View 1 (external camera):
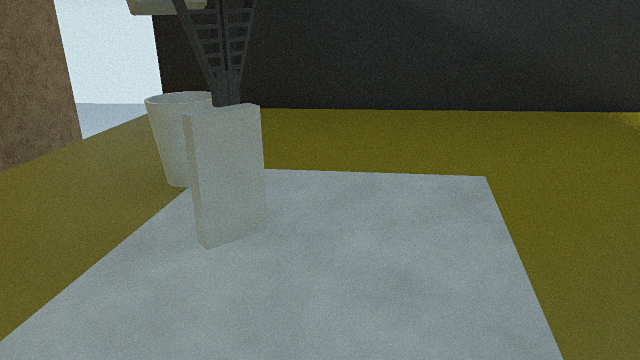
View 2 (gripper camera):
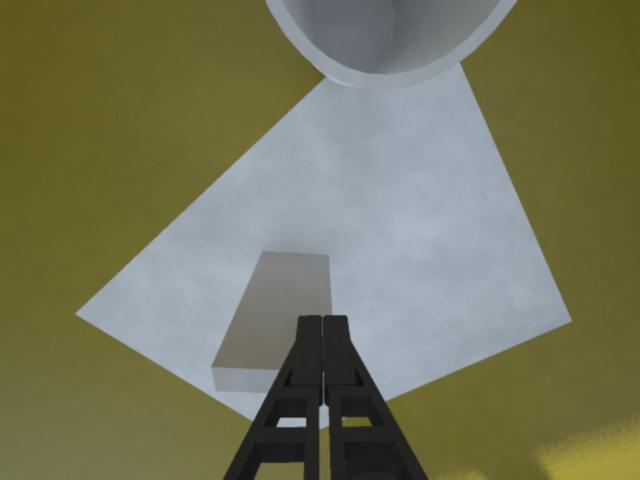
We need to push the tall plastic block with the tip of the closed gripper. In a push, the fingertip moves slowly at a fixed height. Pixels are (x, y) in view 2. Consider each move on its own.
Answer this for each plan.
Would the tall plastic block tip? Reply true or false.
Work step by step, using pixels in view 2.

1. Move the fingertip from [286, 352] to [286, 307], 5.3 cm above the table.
Center of mass: [288, 303]
The push is 5.3 cm up, and the edge of the base is 0.8 cm past the center of mass.
Tipping takes table friction over about 0.2, and most tables have more.
Answer: true

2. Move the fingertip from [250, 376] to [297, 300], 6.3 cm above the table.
Center of mass: [288, 303]
The push is 6.3 cm up, and the edge of the base is 1.0 cm past the center of mass.
Tipping takes table friction over about 0.2, and most tables have more.
Answer: true
